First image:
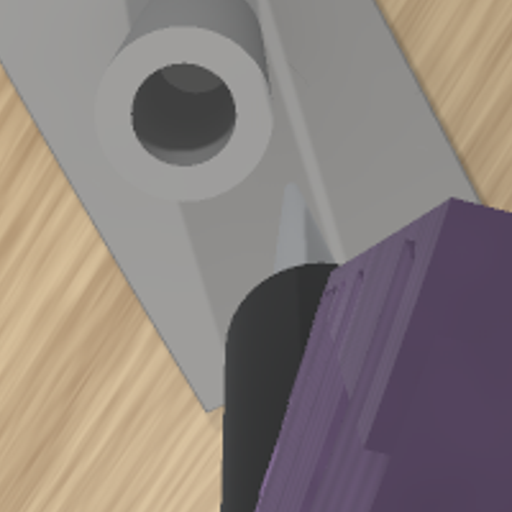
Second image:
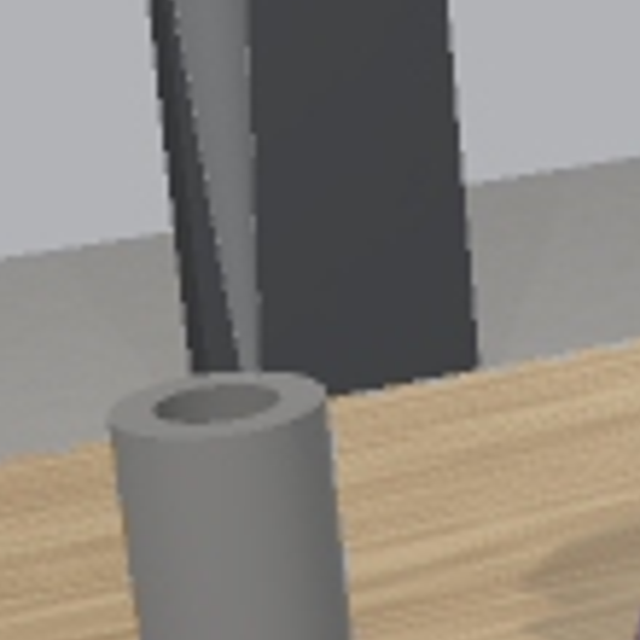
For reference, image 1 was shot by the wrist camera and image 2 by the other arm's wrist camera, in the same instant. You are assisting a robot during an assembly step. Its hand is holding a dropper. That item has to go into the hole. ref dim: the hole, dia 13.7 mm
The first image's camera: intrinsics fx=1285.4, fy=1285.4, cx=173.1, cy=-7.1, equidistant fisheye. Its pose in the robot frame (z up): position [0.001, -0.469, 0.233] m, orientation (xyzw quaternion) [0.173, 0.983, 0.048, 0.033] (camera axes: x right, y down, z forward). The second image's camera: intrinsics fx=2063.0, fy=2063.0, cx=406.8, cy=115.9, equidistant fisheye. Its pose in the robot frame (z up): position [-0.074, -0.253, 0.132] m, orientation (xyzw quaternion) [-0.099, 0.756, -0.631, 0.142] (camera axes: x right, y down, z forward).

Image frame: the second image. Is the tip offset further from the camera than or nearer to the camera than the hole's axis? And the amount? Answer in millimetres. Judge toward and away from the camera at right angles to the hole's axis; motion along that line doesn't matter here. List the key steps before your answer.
Tip at x=251, y=377, hole at x=216, y=403
Gap along the axis ≈ 7.0 mm
Pushed straight in, it lands at x=259, y=444
Its miss has a component of 45.5 px nearer to the camera
Scale that way ≈ 2.92 px/mm
Offset = 45.5 / 2.92 = 15.6 mm
Answer: 15.6 mm nearer
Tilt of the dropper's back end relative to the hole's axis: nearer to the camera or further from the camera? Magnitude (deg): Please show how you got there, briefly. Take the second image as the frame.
If it were straight, the dropper would be seen about 74° from end-on
It's seen about 74° from end-on
Its back end leans 74 - 74 = 0°
Answer: 0°
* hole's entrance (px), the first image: x=183, y=115
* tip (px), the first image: x=291, y=189
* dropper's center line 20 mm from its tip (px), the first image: x=299, y=235
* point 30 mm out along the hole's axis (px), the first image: x=172, y=170
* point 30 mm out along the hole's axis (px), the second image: x=184, y=124
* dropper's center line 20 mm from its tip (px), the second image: x=229, y=177
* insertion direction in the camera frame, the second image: [0.09, 0.98, 0.16]
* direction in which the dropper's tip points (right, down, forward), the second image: [0.09, 0.98, 0.16]
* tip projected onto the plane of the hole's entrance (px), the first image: x=289, y=176
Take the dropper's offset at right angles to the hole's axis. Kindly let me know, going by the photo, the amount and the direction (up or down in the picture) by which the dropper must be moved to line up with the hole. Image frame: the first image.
Up, 8.1 mm
